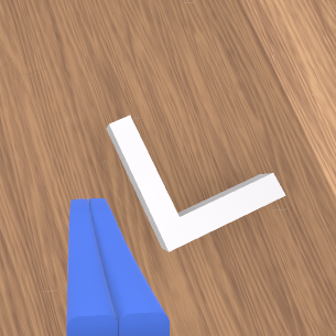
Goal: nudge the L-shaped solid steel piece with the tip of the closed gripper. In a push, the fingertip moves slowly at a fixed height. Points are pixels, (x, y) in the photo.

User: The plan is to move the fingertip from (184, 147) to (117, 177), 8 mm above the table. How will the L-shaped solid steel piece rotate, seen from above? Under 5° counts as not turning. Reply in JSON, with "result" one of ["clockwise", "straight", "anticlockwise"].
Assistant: {"result": "anticlockwise"}
